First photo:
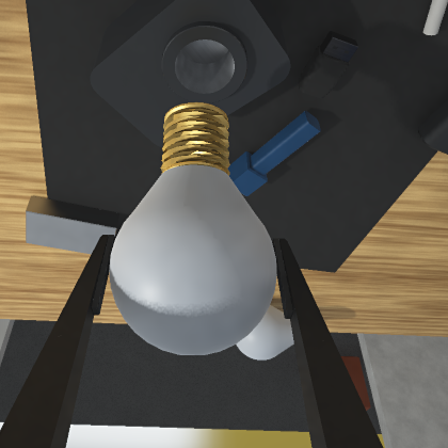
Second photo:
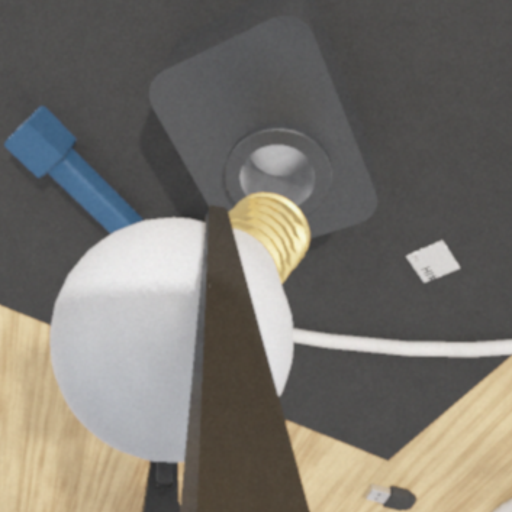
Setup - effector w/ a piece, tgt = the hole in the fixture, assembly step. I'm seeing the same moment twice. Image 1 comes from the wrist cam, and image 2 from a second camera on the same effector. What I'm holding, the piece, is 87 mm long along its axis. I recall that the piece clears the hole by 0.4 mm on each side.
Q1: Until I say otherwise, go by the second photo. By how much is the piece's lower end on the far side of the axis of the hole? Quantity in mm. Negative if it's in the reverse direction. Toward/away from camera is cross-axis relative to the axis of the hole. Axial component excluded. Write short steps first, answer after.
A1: The second photo: leading end at (271, 228), hole at (277, 178)
The first photo: leading end at (196, 119), hole at (204, 68)
Let g be the gap along the axis, d the offset away from the second photo's camera, and s the offset to the right in the second photo
s ≈ 0.3 mm
In the second photo it looks 15.3 mm out along the axis: 0.49 g + 0.87 d = 15.3
In the first photo it looks 19.1 mm out along the axis: 0.52 g - 0.13 d - 0.85 s = 19.1
Solving: g = 36.5 mm, d = -3.0 mm
Answer: -3.0

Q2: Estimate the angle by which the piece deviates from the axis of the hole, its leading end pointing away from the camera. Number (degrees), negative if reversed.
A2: 4
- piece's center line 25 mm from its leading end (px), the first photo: (195, 178)
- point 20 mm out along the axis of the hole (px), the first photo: (204, 94)
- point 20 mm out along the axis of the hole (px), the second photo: (273, 208)
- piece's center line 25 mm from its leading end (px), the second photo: (236, 267)
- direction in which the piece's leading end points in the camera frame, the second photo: [0.50, -0.48, 0.72]
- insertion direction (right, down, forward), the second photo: [0.17, -0.61, 0.77]
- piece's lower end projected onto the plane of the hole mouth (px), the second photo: (279, 171)
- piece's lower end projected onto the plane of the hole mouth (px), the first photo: (197, 68)
